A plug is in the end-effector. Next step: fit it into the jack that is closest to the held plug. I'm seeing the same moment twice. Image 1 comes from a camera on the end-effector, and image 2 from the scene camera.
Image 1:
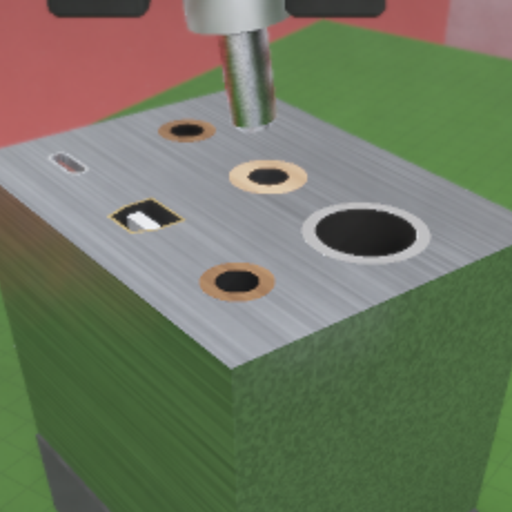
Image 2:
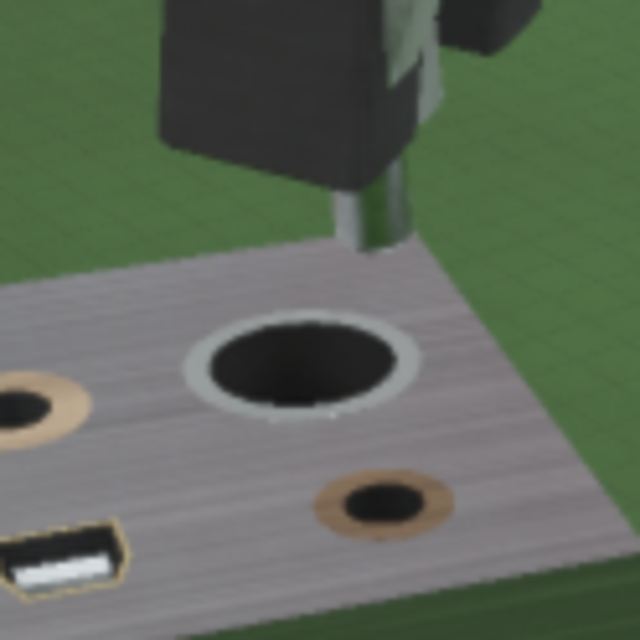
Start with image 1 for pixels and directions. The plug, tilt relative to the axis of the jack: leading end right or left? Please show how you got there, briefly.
Leading end at [255, 126]
10 mm back along its center line: [241, 28]
If it were straight, that would be at [254, 28]
The difference has a component of 12.5 px left
At about 9.3 px/mm, that's 12.5 / 9.3 = 1.3 mm
Its back end leans asin(1.3 / 10) = 7° that way, so its leading end points right
=> Right

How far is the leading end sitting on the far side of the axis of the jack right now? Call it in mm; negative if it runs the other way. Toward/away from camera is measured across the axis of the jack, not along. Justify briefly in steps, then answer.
Image 1: leading end at [255, 126], jack at [237, 281]
Image 2: leading end at [376, 239], jack at [384, 504]
Let g be the gap along the axis, d the offset away from image 1's camera, and s the offset to the right in image 1
s ≈ 2.6 mm
In image 1 it looks 17.2 mm out along the axis: 0.87 g + 0.49 d - 0.01 s = 17.2
In image 2 it looks 0.1 mm across the axis (right is positive): -0.93 d + 0.36 s = 0.1
Solving: g = 19.3 mm, d = 0.9 mm
=> 0.9

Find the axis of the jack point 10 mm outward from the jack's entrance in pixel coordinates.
[235, 208]

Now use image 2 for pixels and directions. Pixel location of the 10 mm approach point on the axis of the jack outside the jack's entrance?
[379, 378]

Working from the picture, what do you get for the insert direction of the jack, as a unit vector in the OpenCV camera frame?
[0.02, 0.93, 0.36]

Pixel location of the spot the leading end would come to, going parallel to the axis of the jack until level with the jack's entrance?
[385, 484]

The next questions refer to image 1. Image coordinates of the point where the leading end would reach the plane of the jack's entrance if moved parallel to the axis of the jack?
[256, 278]

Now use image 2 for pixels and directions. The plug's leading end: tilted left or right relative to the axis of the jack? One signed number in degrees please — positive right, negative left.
5
